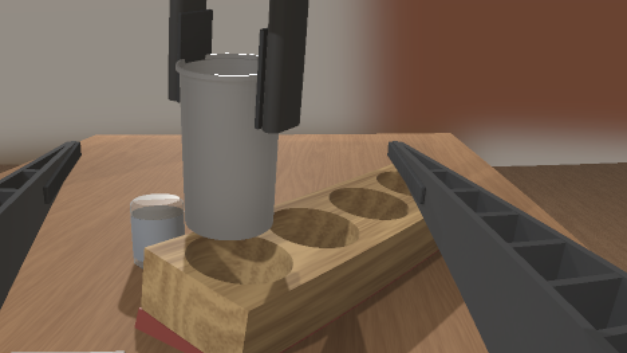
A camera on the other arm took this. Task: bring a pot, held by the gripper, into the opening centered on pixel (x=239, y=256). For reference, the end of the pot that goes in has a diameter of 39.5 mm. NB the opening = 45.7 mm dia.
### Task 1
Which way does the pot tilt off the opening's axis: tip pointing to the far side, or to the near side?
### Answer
Far side
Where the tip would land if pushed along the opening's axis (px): (227, 233)
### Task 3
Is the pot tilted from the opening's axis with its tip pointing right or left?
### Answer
Right
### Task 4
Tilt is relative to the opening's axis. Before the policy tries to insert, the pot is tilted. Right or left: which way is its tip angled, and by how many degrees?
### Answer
Right, 5 degrees
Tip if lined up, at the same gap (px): (241, 242)
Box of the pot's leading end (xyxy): [185, 201, 273, 240]
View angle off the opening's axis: 63°
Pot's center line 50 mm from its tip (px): (230, 112)
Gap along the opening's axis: 6.7 mm
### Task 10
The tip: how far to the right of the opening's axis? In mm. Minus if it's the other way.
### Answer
-6.4
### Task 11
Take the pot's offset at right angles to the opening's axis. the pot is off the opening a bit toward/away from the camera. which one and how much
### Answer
away, 21.9 mm
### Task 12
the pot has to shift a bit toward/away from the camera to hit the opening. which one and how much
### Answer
toward, 21.9 mm
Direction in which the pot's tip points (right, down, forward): [-0.01, 0.96, 0.28]
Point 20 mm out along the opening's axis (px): (244, 213)
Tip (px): (229, 219)
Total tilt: 6°
